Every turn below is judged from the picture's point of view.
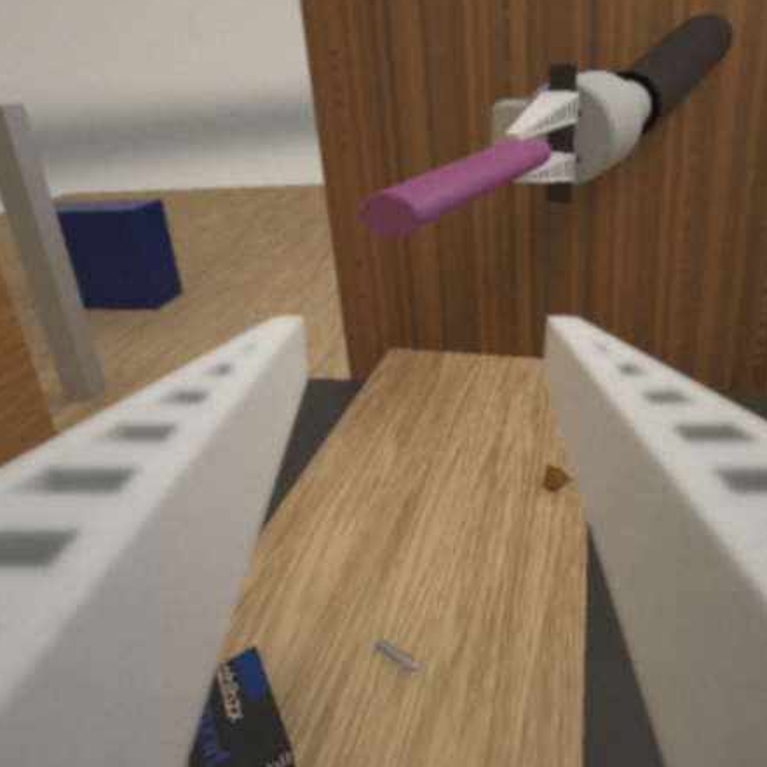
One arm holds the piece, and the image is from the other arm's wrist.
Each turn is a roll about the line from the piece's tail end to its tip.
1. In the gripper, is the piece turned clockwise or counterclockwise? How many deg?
counterclockwise, 10°
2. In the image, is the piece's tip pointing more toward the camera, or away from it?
toward
